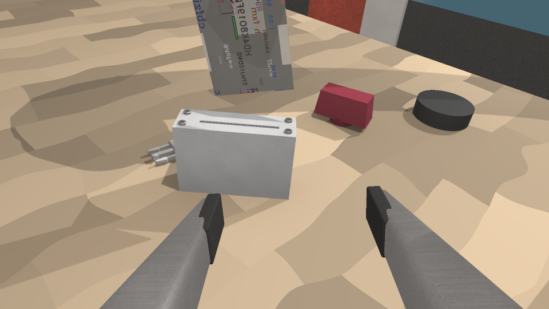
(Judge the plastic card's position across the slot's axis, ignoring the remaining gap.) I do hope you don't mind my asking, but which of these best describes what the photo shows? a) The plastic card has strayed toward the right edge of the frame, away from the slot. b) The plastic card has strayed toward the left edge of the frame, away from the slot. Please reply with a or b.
a
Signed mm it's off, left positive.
-9.7 mm
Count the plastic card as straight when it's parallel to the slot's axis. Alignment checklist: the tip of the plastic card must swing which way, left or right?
left
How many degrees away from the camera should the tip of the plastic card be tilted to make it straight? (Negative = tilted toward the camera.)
2°
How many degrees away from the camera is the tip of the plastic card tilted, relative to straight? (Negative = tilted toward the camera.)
-2°
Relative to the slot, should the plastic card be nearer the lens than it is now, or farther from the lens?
Nearer
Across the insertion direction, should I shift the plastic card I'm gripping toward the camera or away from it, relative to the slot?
I should shift it toward the camera.
